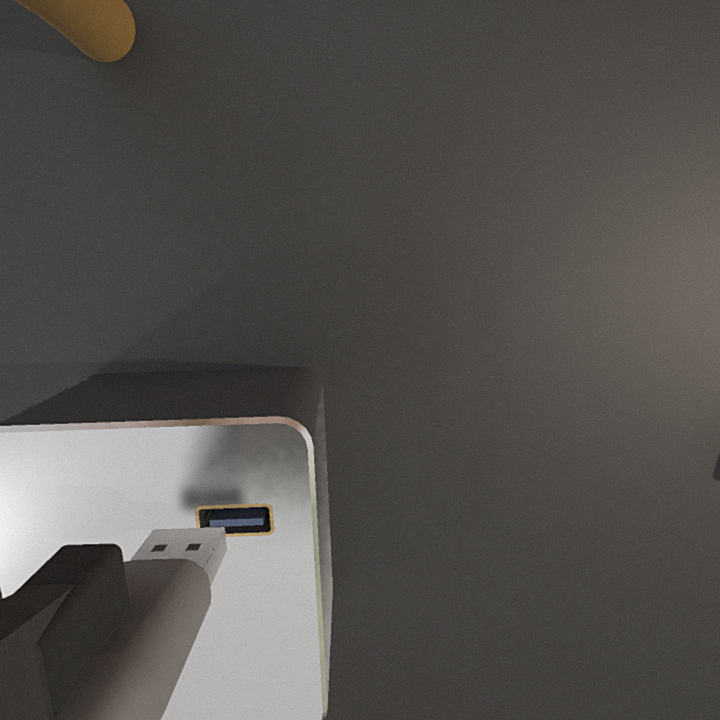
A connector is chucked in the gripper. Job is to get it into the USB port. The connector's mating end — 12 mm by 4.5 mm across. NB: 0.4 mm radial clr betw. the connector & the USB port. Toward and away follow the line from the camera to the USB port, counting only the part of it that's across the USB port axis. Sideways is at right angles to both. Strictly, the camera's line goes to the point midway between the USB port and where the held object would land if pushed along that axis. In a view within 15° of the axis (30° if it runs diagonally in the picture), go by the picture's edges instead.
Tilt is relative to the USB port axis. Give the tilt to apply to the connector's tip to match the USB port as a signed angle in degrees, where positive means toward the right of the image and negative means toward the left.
-2°
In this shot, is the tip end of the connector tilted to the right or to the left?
It's tilted to the right.
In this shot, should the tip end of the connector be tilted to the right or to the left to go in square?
It should be tilted to the left.
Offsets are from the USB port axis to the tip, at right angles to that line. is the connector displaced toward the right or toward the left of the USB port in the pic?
toward the left
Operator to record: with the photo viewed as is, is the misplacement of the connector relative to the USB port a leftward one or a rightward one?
Leftward
